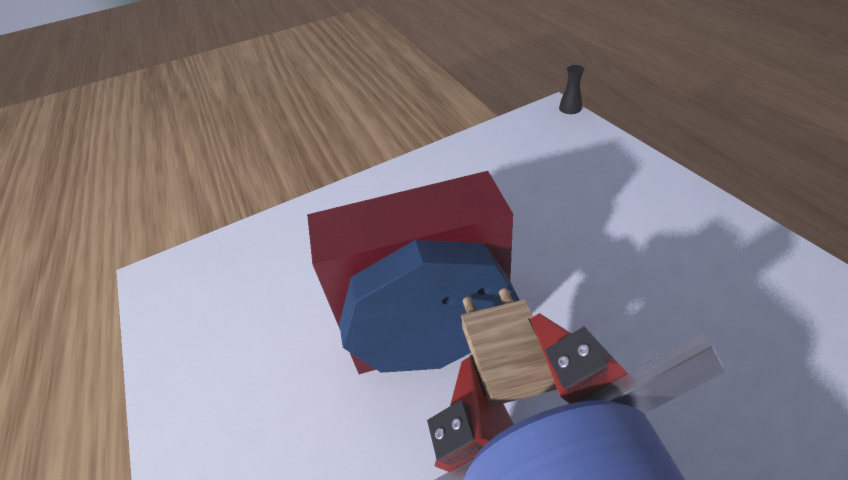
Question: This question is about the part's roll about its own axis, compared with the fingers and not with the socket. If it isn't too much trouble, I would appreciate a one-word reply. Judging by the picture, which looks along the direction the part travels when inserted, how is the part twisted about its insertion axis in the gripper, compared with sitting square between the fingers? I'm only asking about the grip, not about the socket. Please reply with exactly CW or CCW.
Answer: CW

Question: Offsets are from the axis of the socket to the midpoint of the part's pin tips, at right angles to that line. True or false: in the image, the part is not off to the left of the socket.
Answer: True

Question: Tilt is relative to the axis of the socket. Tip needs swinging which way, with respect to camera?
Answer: Toward the camera.

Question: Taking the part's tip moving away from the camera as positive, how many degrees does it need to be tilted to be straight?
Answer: -3.8°
